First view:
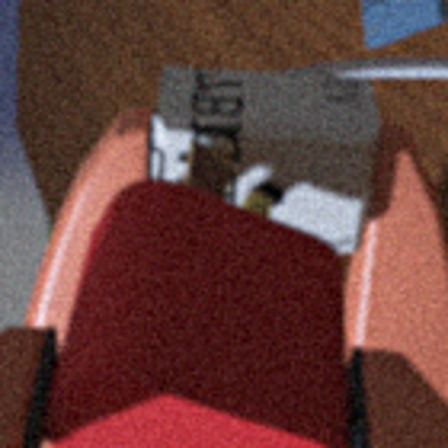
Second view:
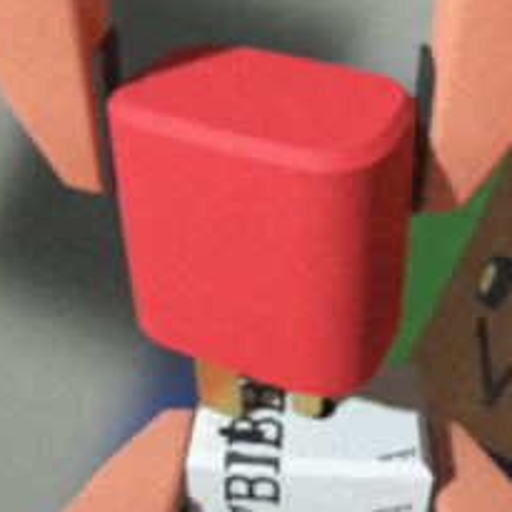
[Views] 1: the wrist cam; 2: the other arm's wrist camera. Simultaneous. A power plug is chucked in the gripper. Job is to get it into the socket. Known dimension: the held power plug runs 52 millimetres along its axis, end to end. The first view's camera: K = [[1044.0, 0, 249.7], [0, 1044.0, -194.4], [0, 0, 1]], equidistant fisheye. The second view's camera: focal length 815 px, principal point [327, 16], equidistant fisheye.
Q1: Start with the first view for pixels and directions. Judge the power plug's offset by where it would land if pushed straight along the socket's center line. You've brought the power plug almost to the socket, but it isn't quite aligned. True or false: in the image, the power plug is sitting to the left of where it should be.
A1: True
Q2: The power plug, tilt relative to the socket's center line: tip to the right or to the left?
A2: Right
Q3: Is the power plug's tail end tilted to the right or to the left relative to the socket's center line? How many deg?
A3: Left, 2°
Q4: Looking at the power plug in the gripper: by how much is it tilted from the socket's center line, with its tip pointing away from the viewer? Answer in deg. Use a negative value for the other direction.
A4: -4
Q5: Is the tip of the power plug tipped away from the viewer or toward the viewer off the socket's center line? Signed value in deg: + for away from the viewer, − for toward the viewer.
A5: -4
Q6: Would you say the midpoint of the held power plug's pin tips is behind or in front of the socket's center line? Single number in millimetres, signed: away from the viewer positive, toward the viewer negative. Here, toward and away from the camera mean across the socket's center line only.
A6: -1.5
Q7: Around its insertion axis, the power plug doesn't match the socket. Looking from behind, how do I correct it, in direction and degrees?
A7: Counter-clockwise by 22°
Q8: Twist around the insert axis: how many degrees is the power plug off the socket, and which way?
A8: 22°, clockwise
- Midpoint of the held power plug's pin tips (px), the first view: [223, 187]
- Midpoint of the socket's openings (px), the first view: [231, 193]
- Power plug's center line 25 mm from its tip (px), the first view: [211, 301]
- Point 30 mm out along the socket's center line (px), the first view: [225, 321]
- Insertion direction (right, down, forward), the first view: [0.01, -0.26, 0.97]
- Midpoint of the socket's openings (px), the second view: [279, 405]
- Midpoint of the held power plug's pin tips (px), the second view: [271, 395]
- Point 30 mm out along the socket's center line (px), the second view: [282, 243]
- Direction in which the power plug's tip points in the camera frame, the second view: [-0.01, 0.93, 0.37]
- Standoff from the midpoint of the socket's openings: 0.7 mm
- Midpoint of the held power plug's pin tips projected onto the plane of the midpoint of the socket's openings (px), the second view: [271, 398]
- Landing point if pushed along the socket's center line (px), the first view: [223, 185]
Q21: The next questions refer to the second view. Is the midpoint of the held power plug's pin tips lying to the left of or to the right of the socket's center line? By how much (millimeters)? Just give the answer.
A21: Left, 1.2 mm
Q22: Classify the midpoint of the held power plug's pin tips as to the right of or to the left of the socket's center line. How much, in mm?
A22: Left, 1.2 mm
